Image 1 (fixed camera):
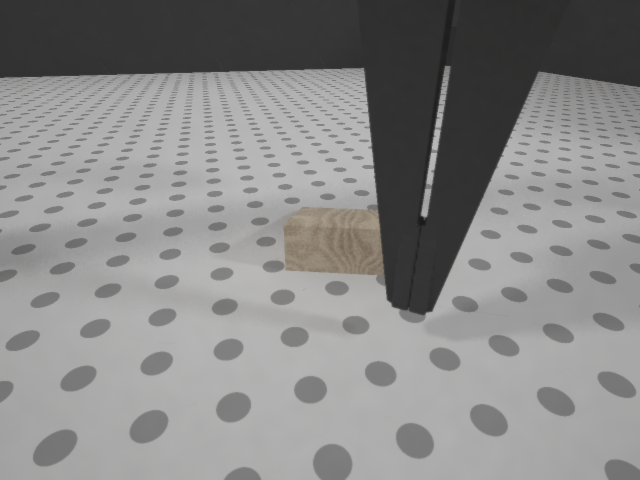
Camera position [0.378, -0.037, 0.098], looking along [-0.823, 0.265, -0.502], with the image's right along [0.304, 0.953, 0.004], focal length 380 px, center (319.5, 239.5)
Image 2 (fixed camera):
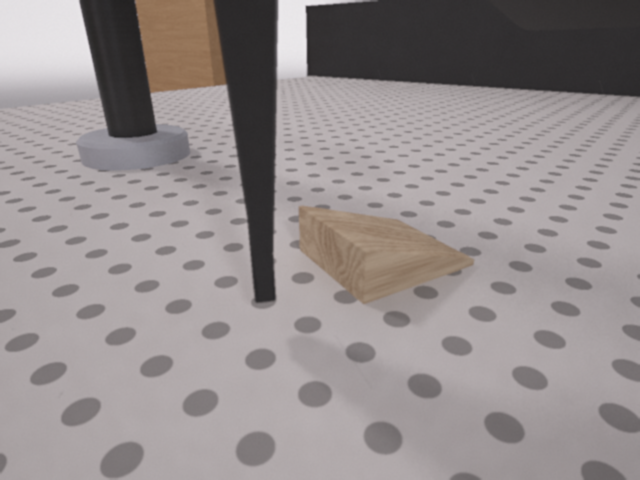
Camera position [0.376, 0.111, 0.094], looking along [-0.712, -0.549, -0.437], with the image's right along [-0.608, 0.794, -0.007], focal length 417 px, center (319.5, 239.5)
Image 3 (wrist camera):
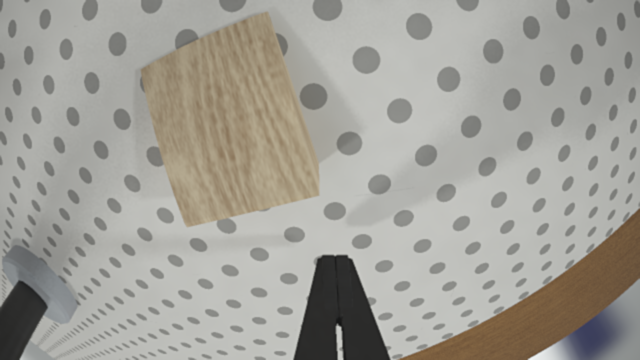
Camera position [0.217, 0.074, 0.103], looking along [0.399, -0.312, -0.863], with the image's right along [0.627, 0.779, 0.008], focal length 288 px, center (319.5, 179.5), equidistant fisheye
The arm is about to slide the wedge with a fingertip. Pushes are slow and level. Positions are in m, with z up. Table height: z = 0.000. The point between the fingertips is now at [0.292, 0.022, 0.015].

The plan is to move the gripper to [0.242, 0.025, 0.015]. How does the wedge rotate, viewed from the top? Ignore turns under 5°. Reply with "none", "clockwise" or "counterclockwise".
none

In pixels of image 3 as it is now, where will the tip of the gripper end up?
[253, 176]
